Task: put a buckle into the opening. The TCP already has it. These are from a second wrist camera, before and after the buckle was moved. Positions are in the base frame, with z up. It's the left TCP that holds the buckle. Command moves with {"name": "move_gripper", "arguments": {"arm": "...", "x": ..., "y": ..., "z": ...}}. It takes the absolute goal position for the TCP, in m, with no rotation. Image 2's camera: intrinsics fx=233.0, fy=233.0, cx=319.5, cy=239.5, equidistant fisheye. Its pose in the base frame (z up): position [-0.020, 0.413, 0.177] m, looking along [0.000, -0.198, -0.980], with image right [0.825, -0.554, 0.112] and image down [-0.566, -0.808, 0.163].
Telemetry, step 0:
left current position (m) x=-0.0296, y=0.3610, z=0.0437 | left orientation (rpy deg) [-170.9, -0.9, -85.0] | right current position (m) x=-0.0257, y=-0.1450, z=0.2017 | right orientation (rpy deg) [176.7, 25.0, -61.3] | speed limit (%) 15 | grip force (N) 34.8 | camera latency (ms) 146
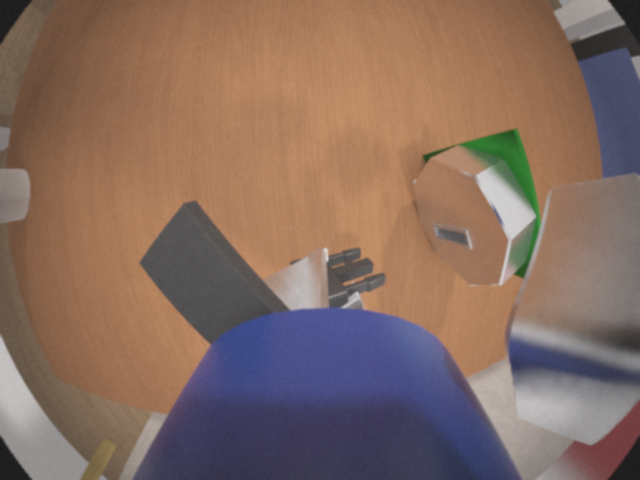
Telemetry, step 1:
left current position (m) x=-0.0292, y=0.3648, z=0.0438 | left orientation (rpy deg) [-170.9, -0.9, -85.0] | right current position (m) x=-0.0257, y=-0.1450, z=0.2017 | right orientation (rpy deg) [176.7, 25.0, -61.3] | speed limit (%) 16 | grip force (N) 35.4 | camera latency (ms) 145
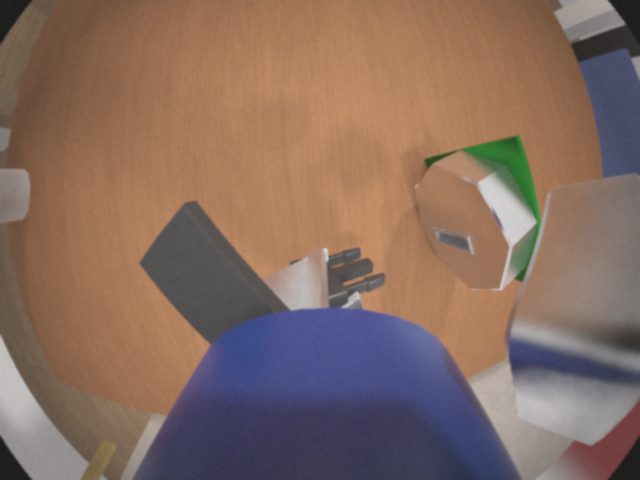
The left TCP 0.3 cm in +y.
{"name": "move_gripper", "arguments": {"arm": "left", "x": -0.0292, "y": 0.3678, "z": 0.0438}}
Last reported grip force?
35.4 N
